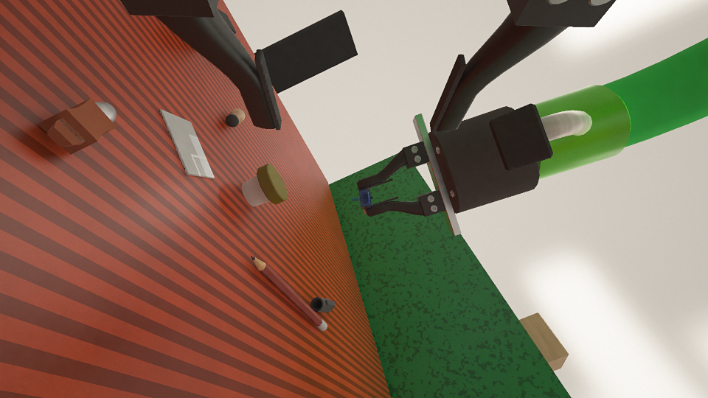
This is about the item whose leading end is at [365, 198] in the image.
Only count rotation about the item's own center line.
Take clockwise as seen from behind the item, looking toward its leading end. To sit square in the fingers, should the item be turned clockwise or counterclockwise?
clockwise
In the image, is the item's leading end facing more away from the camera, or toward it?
toward
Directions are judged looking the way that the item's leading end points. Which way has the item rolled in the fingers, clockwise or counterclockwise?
counterclockwise
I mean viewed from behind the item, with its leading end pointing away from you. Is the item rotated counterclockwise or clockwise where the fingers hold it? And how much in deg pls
counterclockwise, 12°
